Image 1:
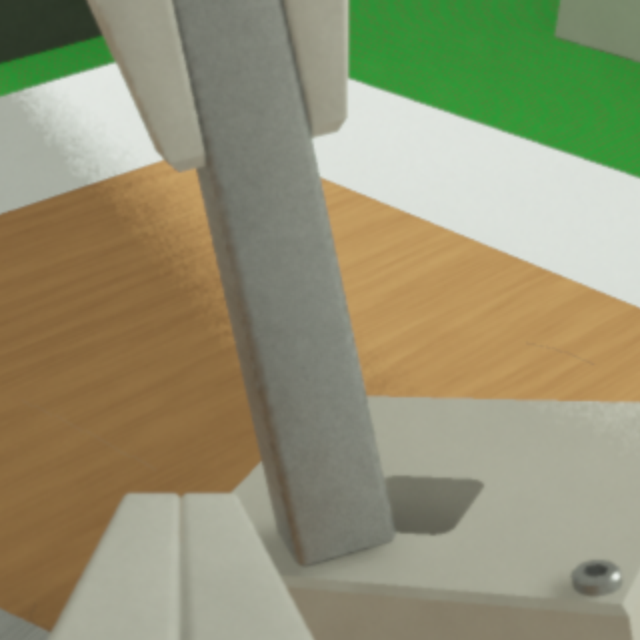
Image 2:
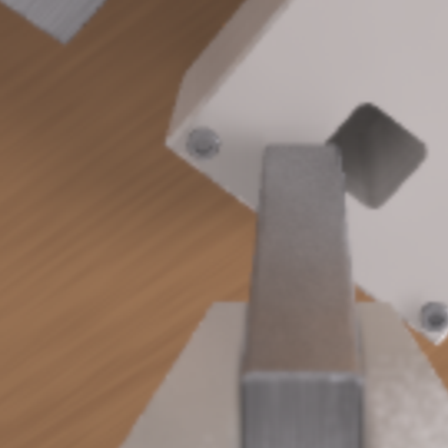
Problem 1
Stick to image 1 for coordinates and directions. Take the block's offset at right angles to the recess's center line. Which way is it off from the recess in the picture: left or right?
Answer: Left
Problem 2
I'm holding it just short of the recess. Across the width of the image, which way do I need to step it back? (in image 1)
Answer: To the right.
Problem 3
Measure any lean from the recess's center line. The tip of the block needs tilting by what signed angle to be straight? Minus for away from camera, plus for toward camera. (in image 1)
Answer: -2°
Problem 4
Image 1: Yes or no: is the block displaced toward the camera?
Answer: Yes
